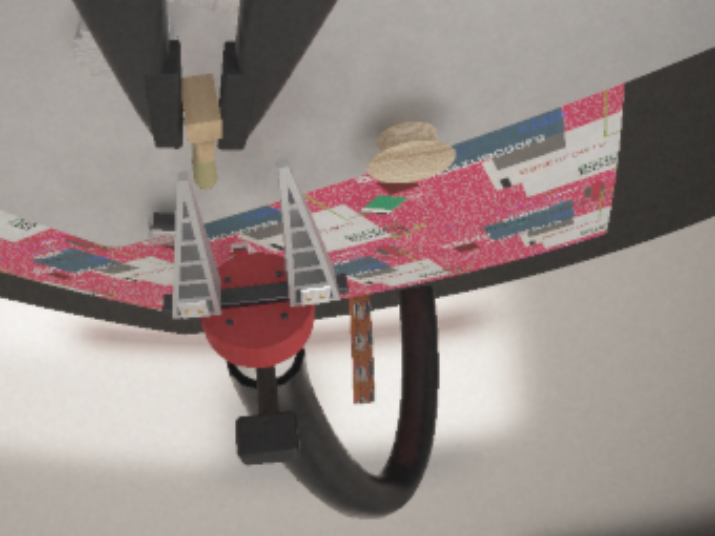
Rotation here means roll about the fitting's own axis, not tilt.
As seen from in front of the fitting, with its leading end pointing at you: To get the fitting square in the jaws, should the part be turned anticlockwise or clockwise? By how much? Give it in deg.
Anticlockwise, 9.5°

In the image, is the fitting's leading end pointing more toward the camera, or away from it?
Away
